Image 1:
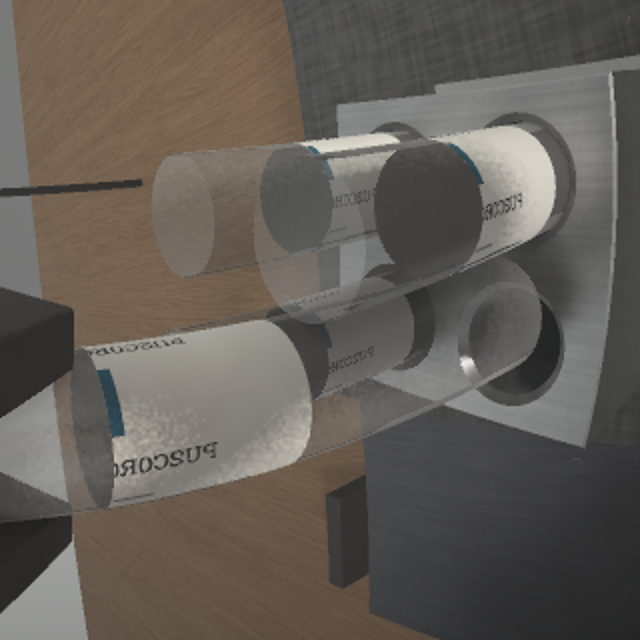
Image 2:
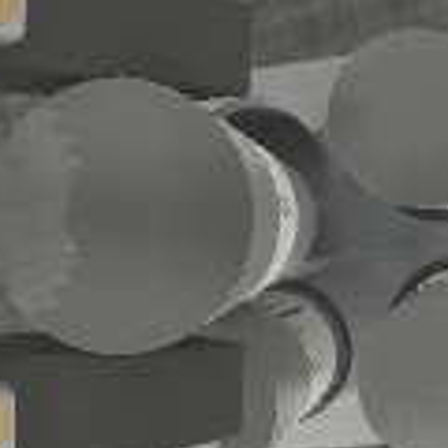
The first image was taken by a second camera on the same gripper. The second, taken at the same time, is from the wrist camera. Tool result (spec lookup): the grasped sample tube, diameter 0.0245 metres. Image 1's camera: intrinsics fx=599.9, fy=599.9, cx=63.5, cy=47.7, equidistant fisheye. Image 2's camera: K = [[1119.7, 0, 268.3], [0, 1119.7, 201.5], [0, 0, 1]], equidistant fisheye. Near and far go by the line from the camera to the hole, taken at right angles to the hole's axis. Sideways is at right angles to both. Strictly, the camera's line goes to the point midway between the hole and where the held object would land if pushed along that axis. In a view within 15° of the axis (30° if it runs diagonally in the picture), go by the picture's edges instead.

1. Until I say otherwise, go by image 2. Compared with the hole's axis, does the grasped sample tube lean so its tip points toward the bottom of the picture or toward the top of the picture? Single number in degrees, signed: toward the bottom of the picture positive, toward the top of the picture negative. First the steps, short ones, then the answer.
Tip at [251, 219]
50 mm back along its center line: [215, 218]
If it were straight, that would be at [177, 220]
The difference has a component of 2.3 px toward the top of the picture
At about 6.91 px/mm, that's 2.3 / 6.91 = 0.3 mm
Its tail end leans asin(0.3 / 50) = 0° that way
Answer: 0

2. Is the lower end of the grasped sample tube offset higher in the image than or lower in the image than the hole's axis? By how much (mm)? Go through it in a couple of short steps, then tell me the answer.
Tip at [251, 219], hole at [257, 169]
Gap along the axis ≈ 7.4 mm
Pushed straight in, it lands at [260, 219]
Its miss has a component of 50.3 px toward the bottom of the picture
Scale that way ≈ 5.12 px/mm
Offset = 50.3 / 5.12 = 9.8 mm
Answer: lower, 9.8 mm

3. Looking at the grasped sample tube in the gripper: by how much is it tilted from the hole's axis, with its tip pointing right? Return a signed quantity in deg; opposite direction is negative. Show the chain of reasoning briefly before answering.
Tip at [251, 219]
50 mm back along its center line: [215, 218]
If it were straight, that would be at [177, 220]
The difference has a component of 37.8 px right
At about 6.66 px/mm, that's 37.8 / 6.66 = 5.7 mm
Its tail end leans asin(5.7 / 50) = 7° that way, so its tip points left
Answer: -7
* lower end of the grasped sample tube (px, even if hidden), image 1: [497, 313]
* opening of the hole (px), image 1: [508, 345]
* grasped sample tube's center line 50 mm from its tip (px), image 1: [305, 383]
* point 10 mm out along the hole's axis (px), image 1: [484, 360]
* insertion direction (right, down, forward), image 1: [0.95, 0.01, 0.32]
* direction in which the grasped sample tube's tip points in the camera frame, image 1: [0.98, 0.00, 0.21]
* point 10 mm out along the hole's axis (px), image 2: [245, 166]
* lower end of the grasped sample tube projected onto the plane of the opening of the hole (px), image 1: [514, 303]
